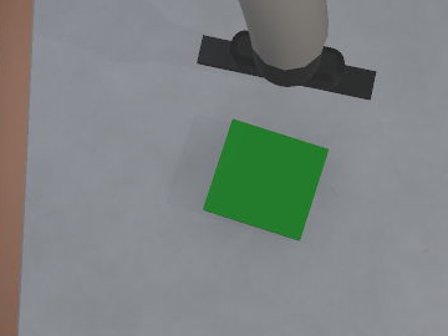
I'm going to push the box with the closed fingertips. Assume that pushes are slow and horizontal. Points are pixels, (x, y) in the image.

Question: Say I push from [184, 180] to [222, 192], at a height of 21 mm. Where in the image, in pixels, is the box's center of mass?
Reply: [266, 180]

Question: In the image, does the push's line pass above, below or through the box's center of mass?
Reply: Below it

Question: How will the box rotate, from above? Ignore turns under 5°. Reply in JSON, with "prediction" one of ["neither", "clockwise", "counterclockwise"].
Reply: {"prediction": "counterclockwise"}
